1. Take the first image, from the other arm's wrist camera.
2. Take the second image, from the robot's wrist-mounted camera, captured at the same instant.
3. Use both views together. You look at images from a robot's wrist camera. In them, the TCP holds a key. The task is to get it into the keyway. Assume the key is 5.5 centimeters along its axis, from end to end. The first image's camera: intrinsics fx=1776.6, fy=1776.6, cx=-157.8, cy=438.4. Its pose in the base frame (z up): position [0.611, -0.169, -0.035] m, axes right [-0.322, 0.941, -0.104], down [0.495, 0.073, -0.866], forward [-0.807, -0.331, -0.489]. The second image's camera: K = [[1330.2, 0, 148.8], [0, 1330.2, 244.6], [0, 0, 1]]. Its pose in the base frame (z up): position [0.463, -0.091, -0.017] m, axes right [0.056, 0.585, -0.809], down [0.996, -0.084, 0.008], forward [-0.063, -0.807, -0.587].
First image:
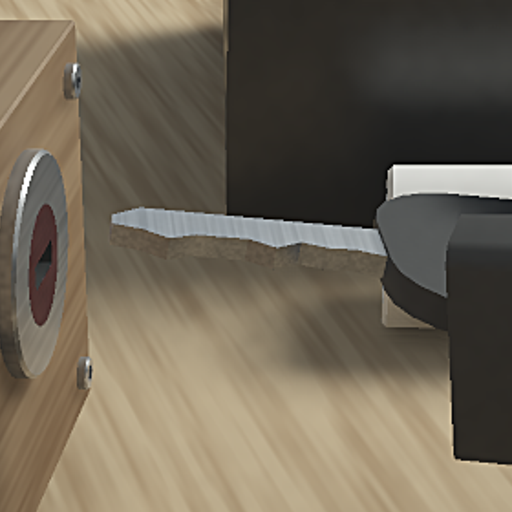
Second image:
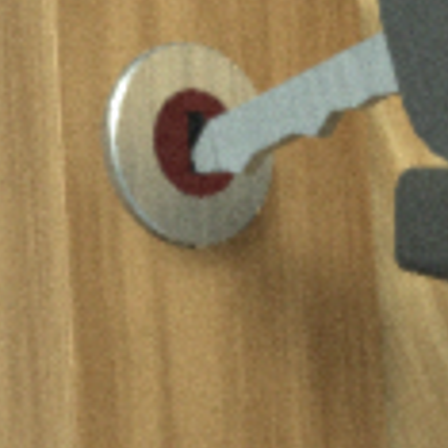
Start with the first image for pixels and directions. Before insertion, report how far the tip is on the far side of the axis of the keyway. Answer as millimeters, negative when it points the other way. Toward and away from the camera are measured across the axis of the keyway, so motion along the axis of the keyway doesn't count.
-5.8

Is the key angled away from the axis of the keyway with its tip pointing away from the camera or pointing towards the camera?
Towards

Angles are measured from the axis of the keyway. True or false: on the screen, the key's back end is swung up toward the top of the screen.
False

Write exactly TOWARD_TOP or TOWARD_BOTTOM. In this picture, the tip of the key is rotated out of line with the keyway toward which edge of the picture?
TOWARD_TOP
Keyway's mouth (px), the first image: x=43, y=265
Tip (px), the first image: x=110, y=229
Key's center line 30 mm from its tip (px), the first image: x=407, y=257
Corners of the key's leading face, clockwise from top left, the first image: x=111, y=214, x=112, y=223, x=109, y=244, x=108, y=236
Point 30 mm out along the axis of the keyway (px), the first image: x=332, y=277
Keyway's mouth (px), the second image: x=197, y=143
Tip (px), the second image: x=202, y=163
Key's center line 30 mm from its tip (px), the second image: x=424, y=53
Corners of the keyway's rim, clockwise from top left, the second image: x=186, y=111, x=205, y=112, x=208, y=175, x=189, y=174
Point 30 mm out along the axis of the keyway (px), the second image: x=381, y=99
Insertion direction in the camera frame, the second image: [-0.58, 0.08, 0.81]
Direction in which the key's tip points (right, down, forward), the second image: [-0.68, 0.31, 0.66]
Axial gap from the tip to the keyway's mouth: 8.2 mm
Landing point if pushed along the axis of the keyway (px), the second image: x=158, y=172
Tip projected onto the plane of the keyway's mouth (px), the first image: x=32, y=226

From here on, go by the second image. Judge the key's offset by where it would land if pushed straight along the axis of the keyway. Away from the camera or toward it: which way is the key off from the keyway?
toward

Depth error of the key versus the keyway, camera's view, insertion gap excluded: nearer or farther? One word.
nearer
